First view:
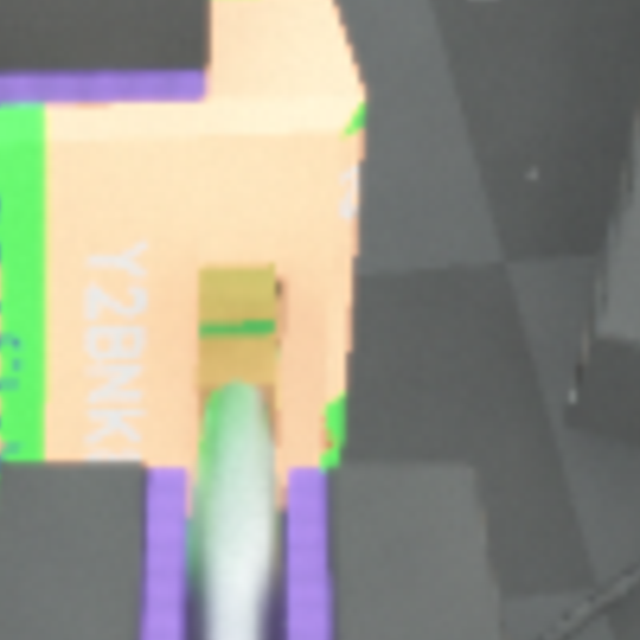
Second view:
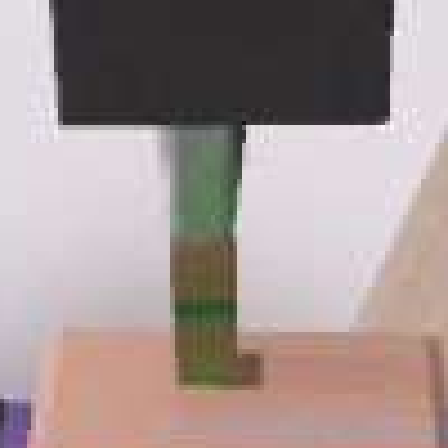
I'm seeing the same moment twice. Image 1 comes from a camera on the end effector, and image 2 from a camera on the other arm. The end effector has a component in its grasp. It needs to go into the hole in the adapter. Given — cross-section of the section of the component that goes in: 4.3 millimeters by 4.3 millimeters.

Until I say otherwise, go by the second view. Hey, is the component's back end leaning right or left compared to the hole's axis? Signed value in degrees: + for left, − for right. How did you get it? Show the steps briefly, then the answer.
Leading end at (205, 365)
10 mm back along its center line: (202, 253)
If it were straight, that would be at (205, 241)
The difference has a component of 2.3 px left
At about 14.84 px/mm, that's 2.3 / 14.84 = 0.2 mm
Its back end leans asin(0.2 / 10) = 1° that way, so its leading end points right
=> +1
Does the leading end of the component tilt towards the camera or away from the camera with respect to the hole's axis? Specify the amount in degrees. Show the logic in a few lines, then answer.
If it were straight, the component would be seen about 57° from end-on
It's seen about 49° from end-on
Its back end leans 57 - 49 = 8° towards the camera, so its leading end points away from the camera
=> away, 8°
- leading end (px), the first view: (239, 295)
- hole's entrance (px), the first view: (244, 315)
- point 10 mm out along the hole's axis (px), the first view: (269, 413)
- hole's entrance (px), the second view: (228, 368)
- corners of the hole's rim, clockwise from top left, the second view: (196, 350), (261, 350), (261, 386), (194, 386)
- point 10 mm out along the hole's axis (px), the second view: (229, 244)
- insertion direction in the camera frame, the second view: [-0.03, 0.84, 0.54]
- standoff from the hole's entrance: 0.4 mm
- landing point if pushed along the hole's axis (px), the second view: (204, 371)
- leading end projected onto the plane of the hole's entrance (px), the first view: (238, 291)
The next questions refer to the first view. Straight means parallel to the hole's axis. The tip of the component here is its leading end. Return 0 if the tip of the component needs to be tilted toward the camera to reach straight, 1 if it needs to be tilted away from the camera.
0
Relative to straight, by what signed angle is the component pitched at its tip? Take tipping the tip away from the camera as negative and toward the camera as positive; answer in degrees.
-3°
